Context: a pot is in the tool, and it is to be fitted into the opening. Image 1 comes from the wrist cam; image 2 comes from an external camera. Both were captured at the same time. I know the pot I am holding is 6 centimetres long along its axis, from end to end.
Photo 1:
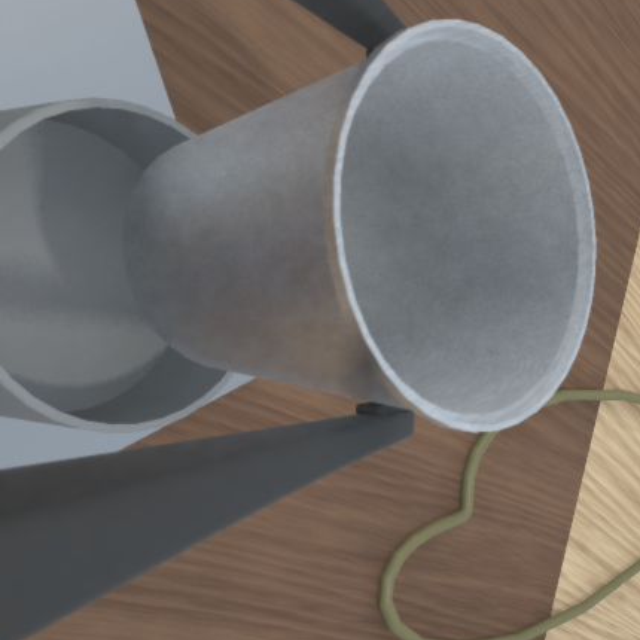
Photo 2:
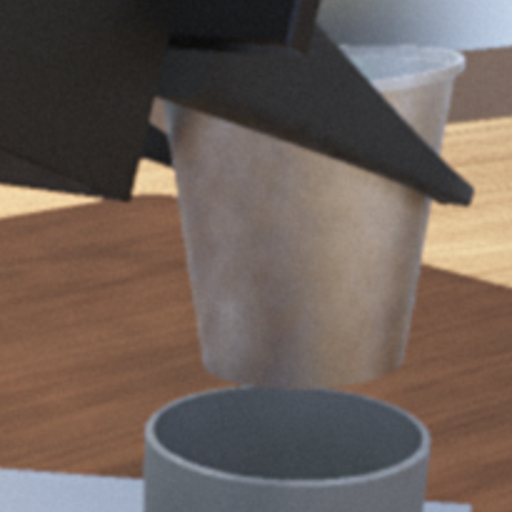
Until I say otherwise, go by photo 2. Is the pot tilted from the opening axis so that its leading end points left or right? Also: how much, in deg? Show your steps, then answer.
Leading end at [302, 358]
30 mm back along its center line: [303, 218]
If it were straight, that would be at [311, 218]
The difference has a component of 8.3 px left
At about 4.96 px/mm, that's 8.3 / 4.96 = 1.7 mm
Its rear end leans asin(1.7 / 30) = 3° that way, so its leading end points right
Final answer: Right, 3 deg
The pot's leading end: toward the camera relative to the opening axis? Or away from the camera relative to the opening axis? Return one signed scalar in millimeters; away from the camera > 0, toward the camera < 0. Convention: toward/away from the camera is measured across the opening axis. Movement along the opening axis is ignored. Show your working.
Photo 2: leading end at [302, 358], opening at [285, 430]
Photo 1: leading end at [231, 256], opening at [130, 269]
Let g be the gap along the axis, d the offset away from photo 2's camera, and s the offset to the right in photo 2
s ≈ 2.4 mm
In photo 2 it looks 15.4 mm out along the axis: 0.94 g + 0.35 d = 15.4
In photo 1 it looks 16.8 mm out along the axis: 0.53 g + 0.78 d + 0.33 s = 16.8
Solving: g = 11.7 mm, d = 12.6 mm
Final answer: +12.6
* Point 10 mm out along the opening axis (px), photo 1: [164, 269]
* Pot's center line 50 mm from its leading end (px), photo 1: [437, 236]
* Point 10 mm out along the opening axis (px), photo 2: [288, 385]
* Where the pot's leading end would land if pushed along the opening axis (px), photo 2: [298, 410]
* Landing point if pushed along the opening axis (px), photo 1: [191, 256]
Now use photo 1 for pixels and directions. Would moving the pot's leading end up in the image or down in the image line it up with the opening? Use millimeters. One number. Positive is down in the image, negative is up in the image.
+2.5
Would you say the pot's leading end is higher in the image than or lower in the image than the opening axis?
Higher
